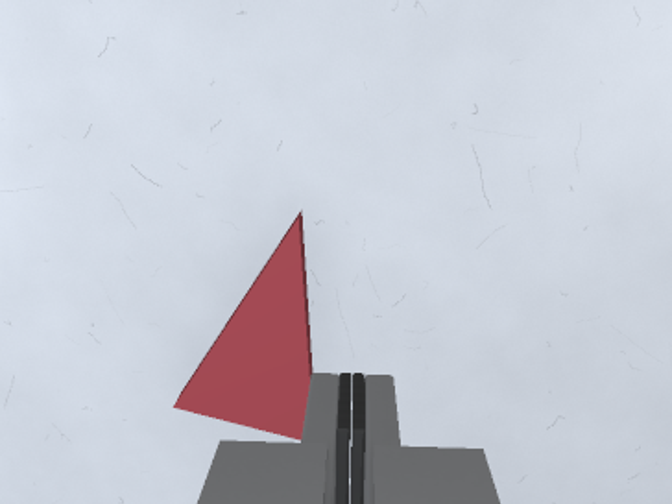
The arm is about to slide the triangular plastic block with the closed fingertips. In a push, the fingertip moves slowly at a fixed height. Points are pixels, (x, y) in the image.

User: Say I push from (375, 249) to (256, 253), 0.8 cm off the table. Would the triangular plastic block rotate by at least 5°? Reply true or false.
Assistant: true
